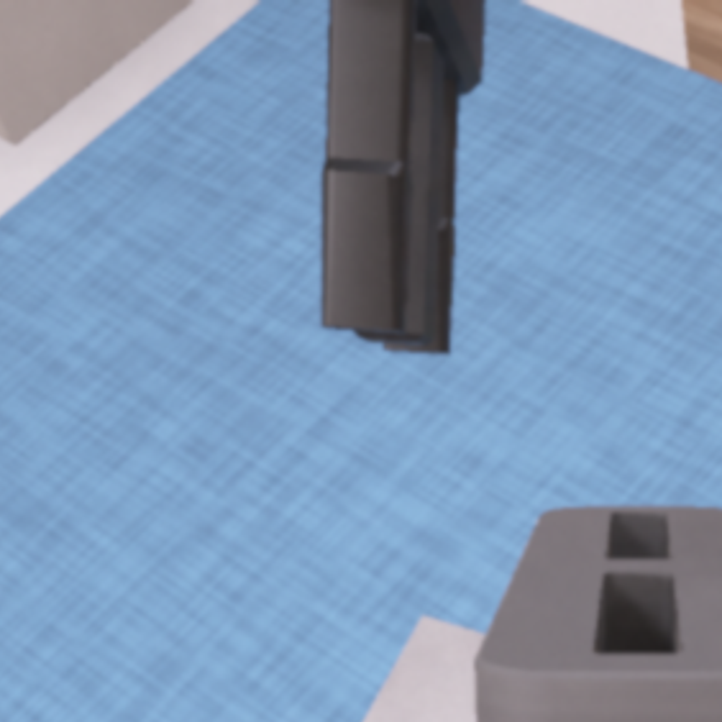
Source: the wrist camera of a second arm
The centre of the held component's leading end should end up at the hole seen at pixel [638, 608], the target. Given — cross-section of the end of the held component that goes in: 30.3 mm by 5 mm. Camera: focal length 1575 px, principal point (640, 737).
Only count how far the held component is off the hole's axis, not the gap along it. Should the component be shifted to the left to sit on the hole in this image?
No
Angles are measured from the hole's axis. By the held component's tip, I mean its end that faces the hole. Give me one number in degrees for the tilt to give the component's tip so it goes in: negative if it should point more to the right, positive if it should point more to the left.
-4°
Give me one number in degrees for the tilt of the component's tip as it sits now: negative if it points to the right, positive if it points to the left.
+4°
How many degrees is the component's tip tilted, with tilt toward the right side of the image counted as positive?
-4°
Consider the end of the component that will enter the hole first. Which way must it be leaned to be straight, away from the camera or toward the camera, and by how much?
Away from the camera, 5°
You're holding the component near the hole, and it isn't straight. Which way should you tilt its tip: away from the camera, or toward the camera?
away
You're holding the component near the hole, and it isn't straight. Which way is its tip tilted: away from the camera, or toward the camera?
toward
